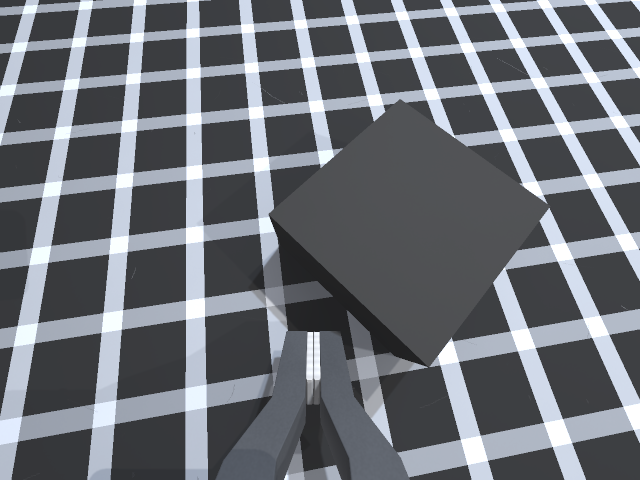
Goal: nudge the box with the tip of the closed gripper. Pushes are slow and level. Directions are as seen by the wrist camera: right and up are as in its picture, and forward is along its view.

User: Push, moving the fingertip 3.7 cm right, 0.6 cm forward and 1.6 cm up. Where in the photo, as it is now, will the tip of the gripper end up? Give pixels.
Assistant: (397, 300)

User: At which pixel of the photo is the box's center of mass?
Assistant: (397, 228)

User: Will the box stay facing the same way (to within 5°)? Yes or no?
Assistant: No

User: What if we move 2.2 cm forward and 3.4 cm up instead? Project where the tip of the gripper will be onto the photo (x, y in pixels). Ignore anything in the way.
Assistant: (314, 259)

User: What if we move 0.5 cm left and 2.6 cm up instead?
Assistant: (302, 281)
